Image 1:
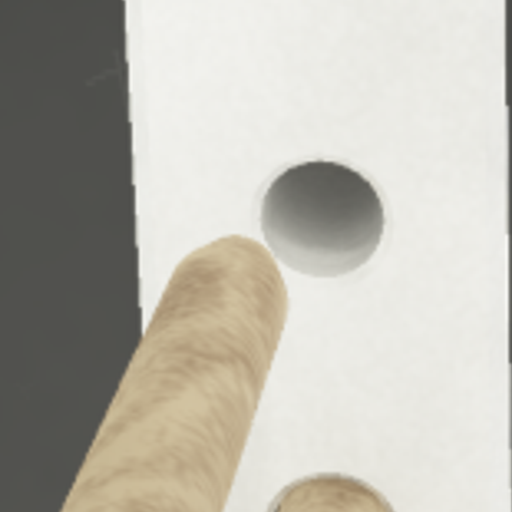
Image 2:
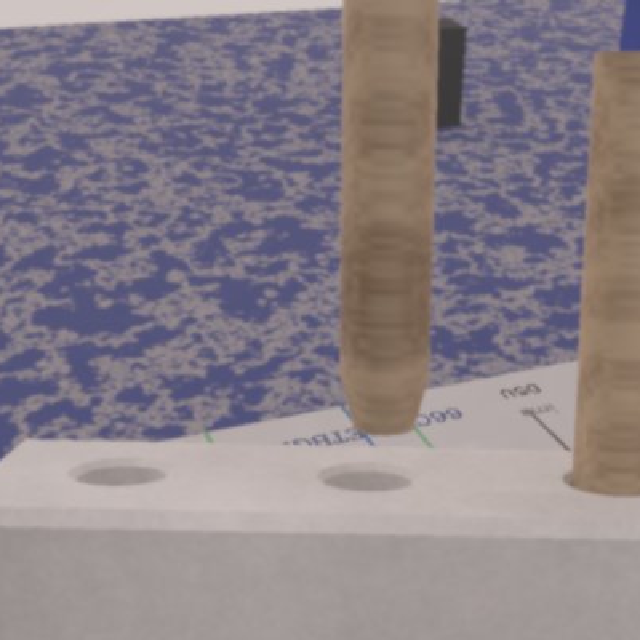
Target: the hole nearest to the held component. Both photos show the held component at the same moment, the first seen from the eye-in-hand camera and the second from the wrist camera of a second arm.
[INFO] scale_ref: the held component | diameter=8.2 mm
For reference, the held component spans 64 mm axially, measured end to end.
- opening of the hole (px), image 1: (321, 223)
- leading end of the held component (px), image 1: (237, 274)
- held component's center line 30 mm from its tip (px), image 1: (164, 460)
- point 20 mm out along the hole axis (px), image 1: (299, 330)
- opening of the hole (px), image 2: (368, 476)
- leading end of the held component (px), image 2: (383, 426)
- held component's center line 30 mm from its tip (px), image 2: (389, 93)
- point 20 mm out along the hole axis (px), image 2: (371, 272)
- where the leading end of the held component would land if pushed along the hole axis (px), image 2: (382, 492)
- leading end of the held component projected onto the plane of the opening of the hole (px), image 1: (246, 242)

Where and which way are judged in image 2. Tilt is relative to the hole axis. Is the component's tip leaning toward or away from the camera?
It's leaning away from the camera.

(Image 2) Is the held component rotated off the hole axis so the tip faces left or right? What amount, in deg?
0 deg

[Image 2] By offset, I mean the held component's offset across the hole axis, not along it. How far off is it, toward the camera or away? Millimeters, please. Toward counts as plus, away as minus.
+5 mm

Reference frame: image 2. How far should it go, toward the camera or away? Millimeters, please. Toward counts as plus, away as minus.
-5 mm

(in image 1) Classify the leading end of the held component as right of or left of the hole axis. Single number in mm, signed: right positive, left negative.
-5

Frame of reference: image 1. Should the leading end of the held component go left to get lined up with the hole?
no

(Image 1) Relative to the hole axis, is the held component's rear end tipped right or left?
left
